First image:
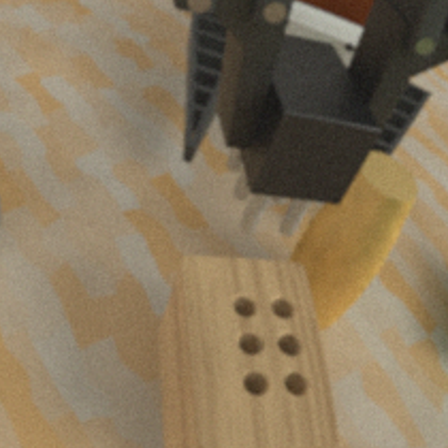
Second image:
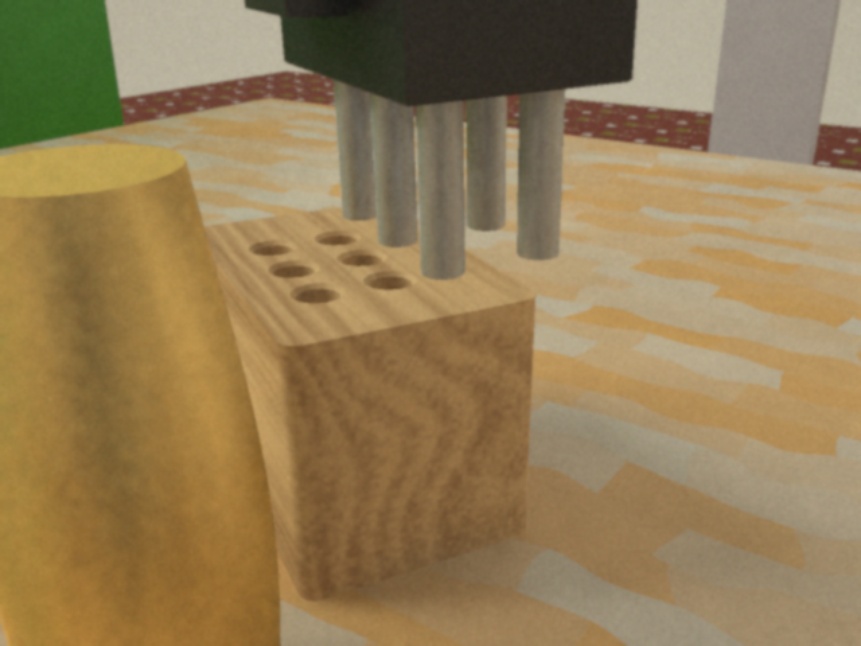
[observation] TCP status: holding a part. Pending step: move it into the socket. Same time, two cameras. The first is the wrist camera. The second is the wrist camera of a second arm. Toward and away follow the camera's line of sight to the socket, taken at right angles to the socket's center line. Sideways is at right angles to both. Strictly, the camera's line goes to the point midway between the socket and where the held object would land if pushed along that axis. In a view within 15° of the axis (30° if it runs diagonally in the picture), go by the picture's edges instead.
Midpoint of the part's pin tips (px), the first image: [259, 197]
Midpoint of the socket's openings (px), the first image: [270, 343]
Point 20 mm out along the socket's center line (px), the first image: [296, 305]
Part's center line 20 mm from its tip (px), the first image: [281, 147]
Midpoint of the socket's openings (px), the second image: [328, 263]
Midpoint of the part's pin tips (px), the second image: [443, 233]
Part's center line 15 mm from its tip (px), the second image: [440, 108]
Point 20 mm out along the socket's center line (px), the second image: [321, 143]
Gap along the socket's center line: 16 mm
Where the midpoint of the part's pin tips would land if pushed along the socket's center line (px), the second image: [443, 353]
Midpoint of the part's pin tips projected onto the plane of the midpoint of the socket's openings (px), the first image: [244, 231]
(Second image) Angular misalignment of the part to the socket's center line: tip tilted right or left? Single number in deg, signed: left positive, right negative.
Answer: -1.0
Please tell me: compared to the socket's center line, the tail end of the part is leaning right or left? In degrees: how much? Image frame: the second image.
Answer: 1.0 deg left
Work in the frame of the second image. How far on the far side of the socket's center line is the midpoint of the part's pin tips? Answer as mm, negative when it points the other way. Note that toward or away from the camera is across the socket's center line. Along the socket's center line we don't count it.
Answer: -36
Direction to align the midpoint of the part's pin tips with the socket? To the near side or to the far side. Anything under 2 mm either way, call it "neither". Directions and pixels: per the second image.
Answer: Far side
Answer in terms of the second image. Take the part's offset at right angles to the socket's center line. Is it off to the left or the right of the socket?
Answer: right
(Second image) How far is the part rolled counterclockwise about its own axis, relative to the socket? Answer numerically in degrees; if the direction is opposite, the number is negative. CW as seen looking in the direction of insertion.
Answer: 0.0
